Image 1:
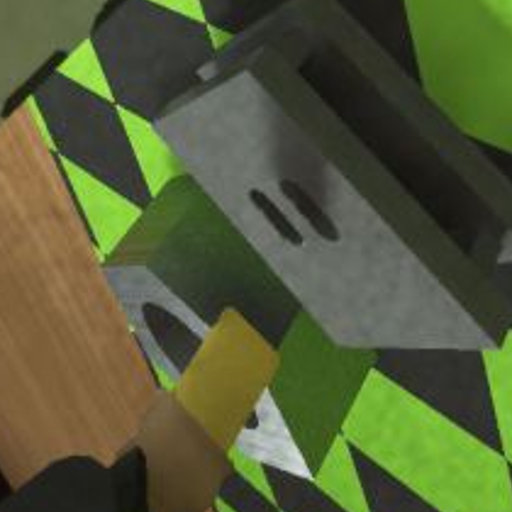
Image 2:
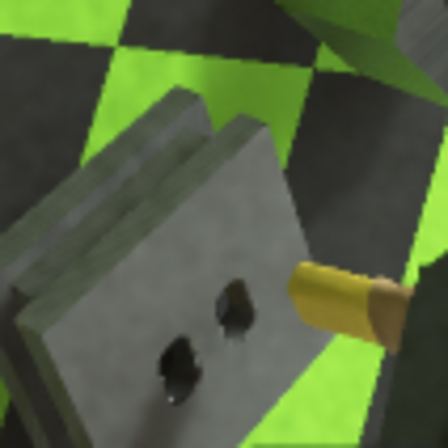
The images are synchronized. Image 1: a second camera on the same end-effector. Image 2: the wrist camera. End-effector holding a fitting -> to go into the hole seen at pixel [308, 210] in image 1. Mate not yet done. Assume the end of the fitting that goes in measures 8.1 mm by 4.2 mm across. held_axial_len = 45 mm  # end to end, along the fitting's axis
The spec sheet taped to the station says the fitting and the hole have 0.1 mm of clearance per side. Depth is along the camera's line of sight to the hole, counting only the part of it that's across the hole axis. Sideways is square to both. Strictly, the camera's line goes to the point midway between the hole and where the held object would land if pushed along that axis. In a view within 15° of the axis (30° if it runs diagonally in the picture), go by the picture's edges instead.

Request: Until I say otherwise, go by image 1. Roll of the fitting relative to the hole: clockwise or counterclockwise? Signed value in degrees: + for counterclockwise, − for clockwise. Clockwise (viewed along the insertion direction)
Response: 7
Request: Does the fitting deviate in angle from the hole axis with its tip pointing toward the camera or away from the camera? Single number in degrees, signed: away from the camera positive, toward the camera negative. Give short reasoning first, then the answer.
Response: If it were straight, the fitting would be seen about 73° from end-on
It's seen about 82° from end-on
Its tail end leans 82 - 73 = 9° away from the camera, so its tip points toward the camera
=> -9
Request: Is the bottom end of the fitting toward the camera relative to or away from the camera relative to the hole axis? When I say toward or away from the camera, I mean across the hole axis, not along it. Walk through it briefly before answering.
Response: Image 1: tip at (253, 332), hole at (308, 210)
Image 2: tip at (305, 292), hole at (180, 370)
Let g be the gap along the axis, d the offset away from image 1's camera, and s the offset to the right in image 1
s ≈ 2.0 mm
In image 1 it looks 14.6 mm out along the axis: 0.92 g + 0.4 d = 14.6
In image 2 it looks -13.2 mm across the axis (down is positive): -1.0 d - 0.08 s = -13.2
Solving: g = 10.2 mm, d = 13.0 mm
=> away
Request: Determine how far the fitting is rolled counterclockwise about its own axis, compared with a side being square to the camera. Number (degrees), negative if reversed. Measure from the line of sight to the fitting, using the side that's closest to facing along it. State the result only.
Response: -12
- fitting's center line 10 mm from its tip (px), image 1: (202, 415)
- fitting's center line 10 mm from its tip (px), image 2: (380, 313)
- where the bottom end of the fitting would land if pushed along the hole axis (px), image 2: (240, 259)
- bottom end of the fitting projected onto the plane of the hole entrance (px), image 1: (299, 259)
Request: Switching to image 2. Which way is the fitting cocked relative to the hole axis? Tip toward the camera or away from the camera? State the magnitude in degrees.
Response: toward, 1°
